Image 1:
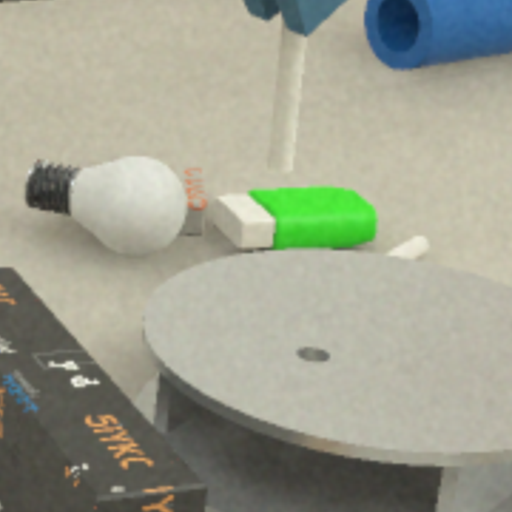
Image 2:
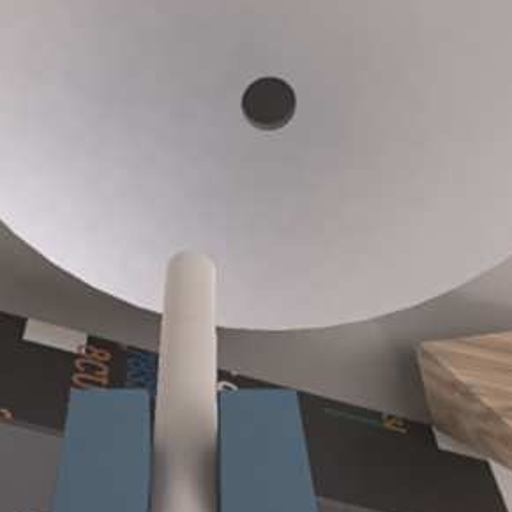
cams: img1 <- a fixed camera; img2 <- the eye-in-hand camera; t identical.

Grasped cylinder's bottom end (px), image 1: (279, 167)
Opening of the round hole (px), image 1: (313, 354)
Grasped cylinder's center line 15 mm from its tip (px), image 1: (287, 89)
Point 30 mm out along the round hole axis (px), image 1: (333, 205)
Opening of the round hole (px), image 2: (268, 103)
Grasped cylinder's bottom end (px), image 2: (190, 272)
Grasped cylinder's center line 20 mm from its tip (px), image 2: (187, 380)
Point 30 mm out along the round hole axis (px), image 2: (288, 195)
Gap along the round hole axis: 35.0 mm
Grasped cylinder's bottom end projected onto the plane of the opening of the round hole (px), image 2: (188, 151)
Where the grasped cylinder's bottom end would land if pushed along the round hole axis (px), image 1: (257, 342)
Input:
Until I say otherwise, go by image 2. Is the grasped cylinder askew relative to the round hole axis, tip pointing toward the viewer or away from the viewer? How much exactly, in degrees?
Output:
1° toward
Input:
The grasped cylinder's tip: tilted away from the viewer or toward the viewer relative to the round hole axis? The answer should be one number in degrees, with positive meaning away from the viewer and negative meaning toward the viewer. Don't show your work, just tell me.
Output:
-1
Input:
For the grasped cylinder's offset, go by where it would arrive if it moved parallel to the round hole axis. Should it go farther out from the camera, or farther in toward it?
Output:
Farther in toward the camera, 4.6 mm.
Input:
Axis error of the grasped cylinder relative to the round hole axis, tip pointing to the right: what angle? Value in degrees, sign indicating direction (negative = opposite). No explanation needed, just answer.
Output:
+1
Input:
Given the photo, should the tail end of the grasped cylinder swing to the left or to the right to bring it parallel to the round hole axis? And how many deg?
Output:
1° right
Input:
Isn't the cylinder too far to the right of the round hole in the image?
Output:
No
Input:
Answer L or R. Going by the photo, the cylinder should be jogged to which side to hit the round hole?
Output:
R
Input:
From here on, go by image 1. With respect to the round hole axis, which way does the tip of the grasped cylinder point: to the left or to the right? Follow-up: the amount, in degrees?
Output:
1° right
